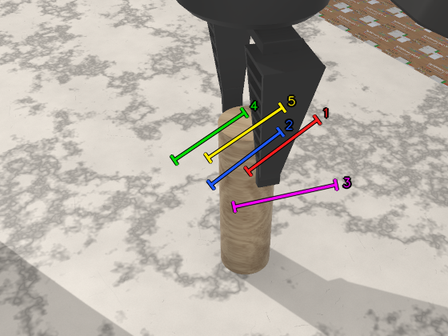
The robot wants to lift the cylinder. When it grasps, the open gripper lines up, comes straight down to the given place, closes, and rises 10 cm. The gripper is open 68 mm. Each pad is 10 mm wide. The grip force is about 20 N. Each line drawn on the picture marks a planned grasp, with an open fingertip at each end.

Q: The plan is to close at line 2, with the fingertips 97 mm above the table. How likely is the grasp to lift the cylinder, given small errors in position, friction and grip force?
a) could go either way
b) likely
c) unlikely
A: b
